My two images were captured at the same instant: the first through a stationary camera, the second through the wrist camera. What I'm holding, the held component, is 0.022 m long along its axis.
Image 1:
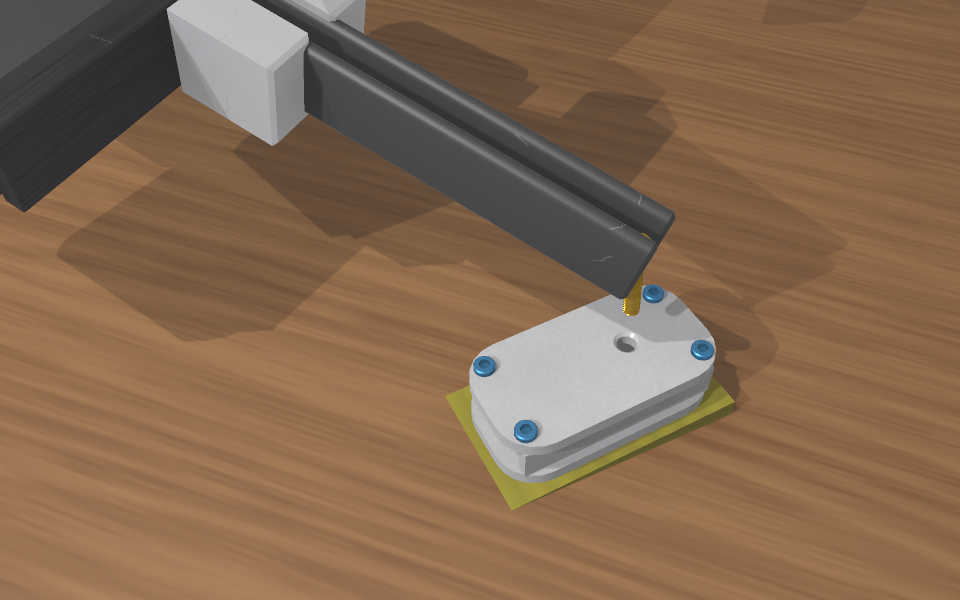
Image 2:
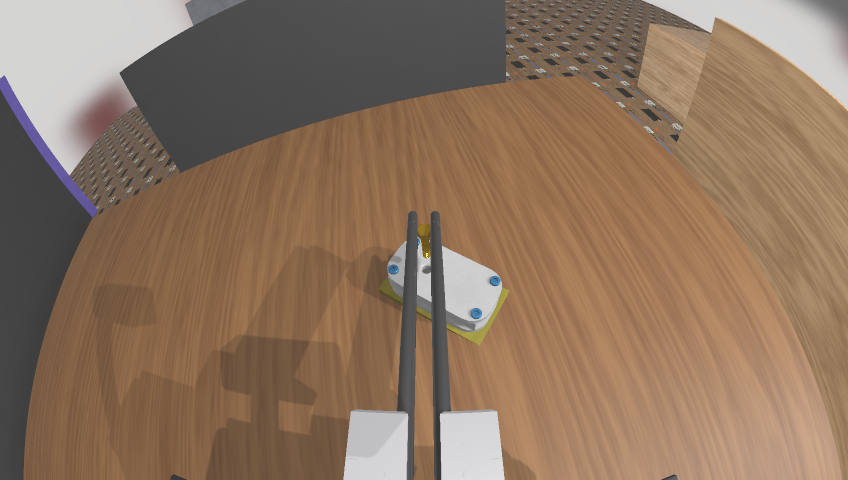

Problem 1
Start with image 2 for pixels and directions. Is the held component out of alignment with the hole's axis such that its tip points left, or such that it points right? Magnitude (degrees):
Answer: 0 degrees

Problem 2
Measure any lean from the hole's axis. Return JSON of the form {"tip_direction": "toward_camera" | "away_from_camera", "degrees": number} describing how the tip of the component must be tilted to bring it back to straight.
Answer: {"tip_direction": "toward_camera", "degrees": 2}

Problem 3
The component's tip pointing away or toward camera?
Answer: away

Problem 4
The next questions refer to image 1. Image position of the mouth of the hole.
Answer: x=626, y=342

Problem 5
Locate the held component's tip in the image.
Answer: x=631, y=310

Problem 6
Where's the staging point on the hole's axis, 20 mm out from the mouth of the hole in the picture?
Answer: x=635, y=288

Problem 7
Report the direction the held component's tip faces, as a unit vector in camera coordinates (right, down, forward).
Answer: [0.07, 0.67, 0.74]

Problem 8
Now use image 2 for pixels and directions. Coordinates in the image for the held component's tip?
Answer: x=426, y=255

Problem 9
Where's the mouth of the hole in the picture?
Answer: x=426, y=268

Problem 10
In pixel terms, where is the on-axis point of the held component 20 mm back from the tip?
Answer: x=424, y=232

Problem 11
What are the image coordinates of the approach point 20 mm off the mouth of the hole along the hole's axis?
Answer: x=424, y=247

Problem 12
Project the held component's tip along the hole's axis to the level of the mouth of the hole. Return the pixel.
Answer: x=428, y=268

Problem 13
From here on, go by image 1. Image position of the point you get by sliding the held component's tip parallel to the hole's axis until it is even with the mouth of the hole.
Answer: x=625, y=344

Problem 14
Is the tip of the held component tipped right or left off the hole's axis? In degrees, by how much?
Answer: Right, 2 degrees
